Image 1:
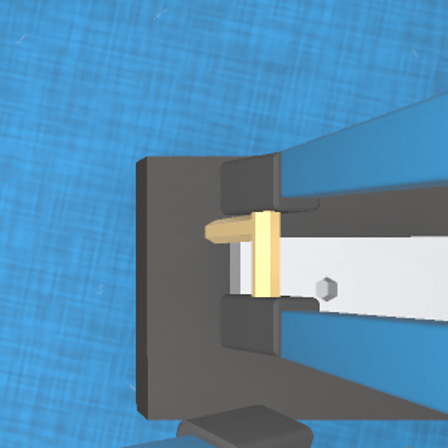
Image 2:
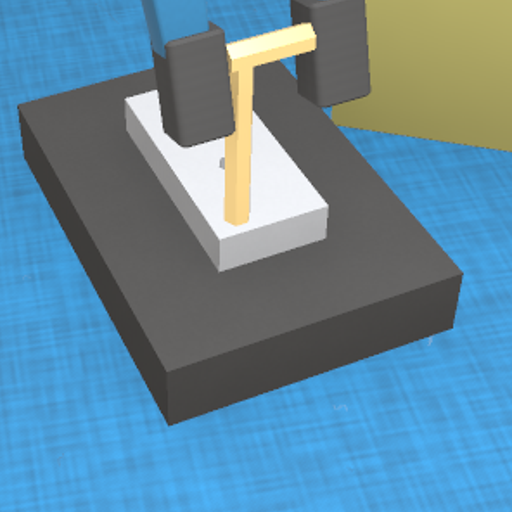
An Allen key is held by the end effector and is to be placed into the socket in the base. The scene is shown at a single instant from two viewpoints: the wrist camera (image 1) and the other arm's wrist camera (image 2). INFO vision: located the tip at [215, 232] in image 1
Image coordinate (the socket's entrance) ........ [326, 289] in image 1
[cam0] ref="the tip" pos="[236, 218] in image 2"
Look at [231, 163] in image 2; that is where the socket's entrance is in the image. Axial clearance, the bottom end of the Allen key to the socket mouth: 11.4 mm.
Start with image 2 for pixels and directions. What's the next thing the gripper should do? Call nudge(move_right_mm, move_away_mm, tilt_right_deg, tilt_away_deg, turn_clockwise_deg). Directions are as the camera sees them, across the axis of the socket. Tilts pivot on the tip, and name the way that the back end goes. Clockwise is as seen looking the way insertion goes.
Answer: nudge(-1.0, 26.6, 0, 0, 0)
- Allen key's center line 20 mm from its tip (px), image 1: [246, 228]
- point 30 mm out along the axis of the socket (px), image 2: [234, 18]
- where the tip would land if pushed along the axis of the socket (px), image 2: [235, 271]
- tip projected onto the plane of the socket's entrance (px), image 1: [200, 233]

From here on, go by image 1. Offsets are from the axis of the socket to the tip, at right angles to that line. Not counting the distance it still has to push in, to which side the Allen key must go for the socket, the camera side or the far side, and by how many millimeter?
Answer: To the far side, 24 mm.

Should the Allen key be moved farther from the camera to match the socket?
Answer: Yes
